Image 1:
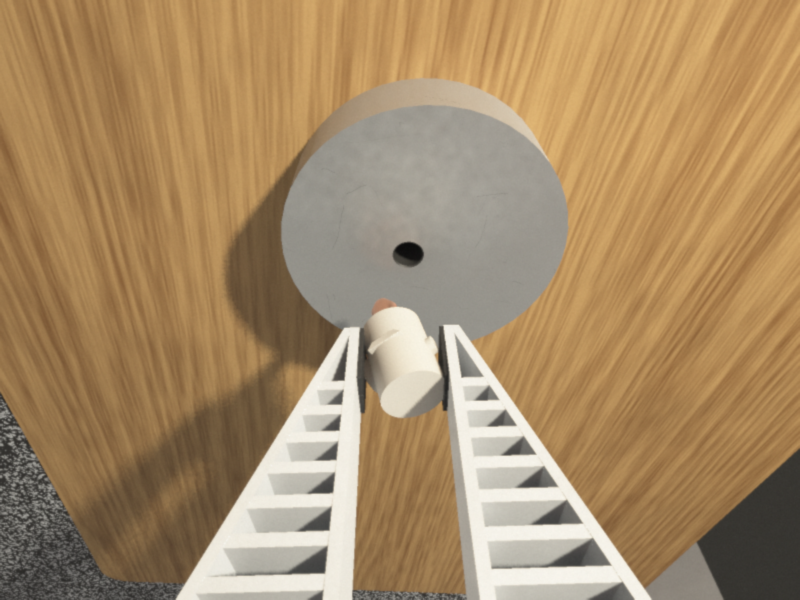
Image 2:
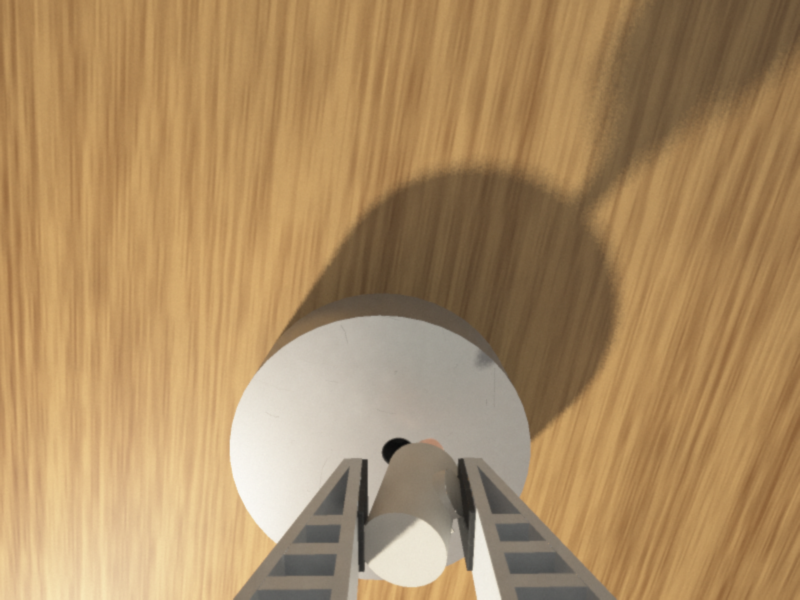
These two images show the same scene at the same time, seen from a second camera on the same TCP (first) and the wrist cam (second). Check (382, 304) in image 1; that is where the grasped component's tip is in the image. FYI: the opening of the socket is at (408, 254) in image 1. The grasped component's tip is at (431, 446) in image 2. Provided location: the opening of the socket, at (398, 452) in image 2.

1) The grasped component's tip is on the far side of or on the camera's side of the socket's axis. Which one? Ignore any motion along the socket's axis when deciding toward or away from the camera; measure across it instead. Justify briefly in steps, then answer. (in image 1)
Image 1: tip at (382, 304), socket at (408, 254)
Image 2: tip at (431, 446), socket at (398, 452)
Let g be the gap along the axis, d the offset away from image 1's camera, and s the offset to the right in image 1
s ≈ -8.8 mm
In image 1 it looks 15.4 mm out along the axis: 0.56 g + 0.82 d + 0.04 s = 15.4
In image 2 it looks -1.4 mm out along the axis: 0.54 g - 0.84 d - 0.04 s = -1.4
Solving: g = 12.9 mm, d = 10.4 mm
Final answer: far side
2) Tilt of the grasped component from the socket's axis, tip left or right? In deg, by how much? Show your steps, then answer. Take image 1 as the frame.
Tip at (382, 304)
30 mm back along its center line: (405, 370)
If it were straight, that would be at (380, 373)
The difference has a component of 24.6 px right
At about 3.6 px/mm, that's 24.6 / 3.6 = 6.8 mm
Its back end leans asin(6.8 / 30) = 13° that way, so its tip points left
Final answer: left, 13°
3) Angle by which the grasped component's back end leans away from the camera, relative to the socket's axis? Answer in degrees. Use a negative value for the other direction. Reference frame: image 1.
-1
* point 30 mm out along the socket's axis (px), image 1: (411, 314)
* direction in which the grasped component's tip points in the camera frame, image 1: [-0.24, -0.61, 0.76]
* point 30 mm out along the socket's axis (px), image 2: (400, 520)
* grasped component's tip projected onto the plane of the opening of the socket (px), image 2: (428, 422)
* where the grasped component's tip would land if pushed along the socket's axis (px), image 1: (382, 280)
